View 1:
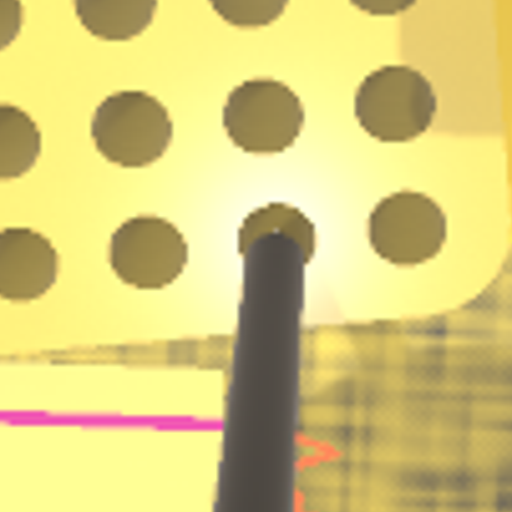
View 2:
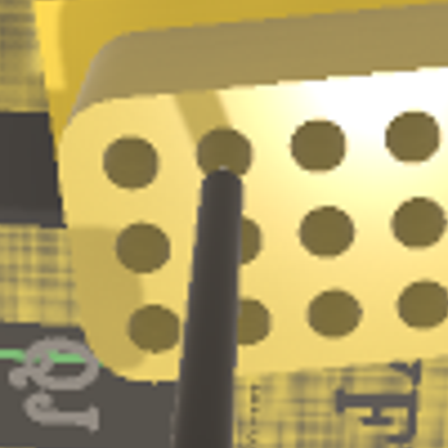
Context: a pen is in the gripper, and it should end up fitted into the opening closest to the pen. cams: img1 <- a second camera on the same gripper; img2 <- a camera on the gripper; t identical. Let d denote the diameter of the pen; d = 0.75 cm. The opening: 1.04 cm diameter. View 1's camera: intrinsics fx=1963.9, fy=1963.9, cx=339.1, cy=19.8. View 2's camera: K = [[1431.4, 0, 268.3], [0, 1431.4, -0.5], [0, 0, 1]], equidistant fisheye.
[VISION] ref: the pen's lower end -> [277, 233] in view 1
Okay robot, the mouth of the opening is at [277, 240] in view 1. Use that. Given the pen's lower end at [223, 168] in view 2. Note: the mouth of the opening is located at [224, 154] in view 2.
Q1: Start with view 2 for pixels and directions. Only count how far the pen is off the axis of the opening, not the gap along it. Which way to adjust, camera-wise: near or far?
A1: Near.

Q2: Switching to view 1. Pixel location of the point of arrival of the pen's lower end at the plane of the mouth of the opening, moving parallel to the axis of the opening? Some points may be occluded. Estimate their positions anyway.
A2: [277, 227]

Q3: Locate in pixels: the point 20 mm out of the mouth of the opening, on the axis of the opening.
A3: [272, 300]

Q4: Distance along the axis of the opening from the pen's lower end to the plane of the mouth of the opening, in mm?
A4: 2.1 mm

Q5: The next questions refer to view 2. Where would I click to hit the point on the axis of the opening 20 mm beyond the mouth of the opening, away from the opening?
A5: [221, 197]

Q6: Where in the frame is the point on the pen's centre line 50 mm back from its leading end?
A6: [213, 293]

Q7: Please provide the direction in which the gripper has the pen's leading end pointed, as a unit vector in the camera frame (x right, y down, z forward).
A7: [0.00, -0.25, 0.97]

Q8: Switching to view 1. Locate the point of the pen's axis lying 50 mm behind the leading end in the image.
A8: [262, 404]

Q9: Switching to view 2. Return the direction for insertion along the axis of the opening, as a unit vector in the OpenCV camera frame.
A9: [0.00, -0.25, 0.97]

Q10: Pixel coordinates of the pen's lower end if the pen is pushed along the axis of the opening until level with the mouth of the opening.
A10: [224, 164]
